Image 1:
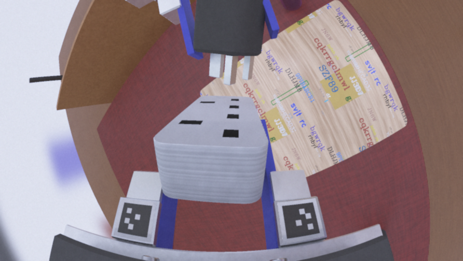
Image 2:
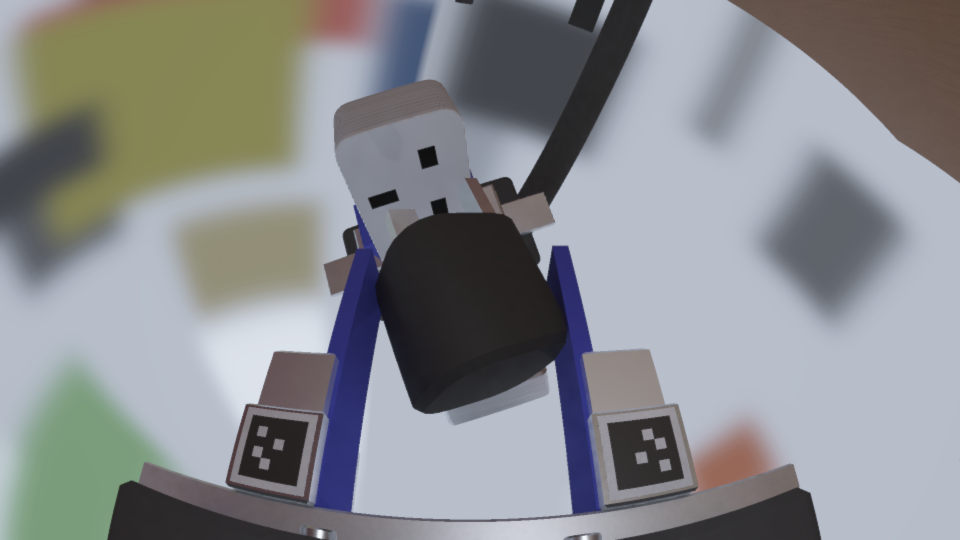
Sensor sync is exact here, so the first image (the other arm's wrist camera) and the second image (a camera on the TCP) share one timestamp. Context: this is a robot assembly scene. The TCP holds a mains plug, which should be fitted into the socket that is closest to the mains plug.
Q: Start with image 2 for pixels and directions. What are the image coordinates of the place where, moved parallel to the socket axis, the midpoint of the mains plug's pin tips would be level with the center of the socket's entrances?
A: [413, 181]
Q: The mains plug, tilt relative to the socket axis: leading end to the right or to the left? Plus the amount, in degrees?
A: 4.0° left
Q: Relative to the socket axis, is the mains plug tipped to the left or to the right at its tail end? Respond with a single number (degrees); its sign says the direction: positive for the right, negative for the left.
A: 4.0
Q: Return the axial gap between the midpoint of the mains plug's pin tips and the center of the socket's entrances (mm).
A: 15
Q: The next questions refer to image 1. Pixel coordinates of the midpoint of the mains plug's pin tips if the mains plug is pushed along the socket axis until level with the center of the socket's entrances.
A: [225, 101]
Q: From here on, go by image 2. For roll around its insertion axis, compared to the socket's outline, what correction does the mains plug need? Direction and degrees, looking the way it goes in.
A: Counterclockwise 27.8°
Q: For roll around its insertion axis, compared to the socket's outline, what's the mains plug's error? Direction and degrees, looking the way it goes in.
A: Clockwise 27.8°
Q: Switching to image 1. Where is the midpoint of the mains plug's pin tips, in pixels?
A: [225, 78]
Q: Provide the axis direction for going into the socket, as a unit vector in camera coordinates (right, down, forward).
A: [-0.02, 0.94, 0.34]
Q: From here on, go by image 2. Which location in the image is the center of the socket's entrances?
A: [405, 192]
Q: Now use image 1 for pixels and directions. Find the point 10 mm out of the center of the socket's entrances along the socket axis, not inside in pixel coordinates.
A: [219, 86]
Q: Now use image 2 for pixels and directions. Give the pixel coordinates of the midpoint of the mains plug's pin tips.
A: [423, 212]
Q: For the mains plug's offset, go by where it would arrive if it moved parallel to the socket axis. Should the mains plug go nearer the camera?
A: No
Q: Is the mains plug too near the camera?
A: Yes
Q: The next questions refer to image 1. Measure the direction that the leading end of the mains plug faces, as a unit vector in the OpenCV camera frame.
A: [-0.09, 0.89, 0.46]
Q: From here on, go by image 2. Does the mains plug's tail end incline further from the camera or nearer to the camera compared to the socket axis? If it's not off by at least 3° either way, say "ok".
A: further
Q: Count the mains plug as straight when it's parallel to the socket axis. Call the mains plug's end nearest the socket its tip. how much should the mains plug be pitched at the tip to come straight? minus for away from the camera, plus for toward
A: -7.2°
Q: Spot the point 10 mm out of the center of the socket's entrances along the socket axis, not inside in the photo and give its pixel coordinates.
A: [411, 213]
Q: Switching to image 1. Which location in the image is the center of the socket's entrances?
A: [219, 102]
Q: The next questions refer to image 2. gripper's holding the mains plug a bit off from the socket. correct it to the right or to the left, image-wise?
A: to the left
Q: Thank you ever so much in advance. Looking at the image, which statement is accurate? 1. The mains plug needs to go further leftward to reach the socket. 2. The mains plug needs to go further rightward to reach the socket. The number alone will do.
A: 1
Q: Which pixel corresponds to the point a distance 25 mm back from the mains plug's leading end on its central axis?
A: [453, 283]
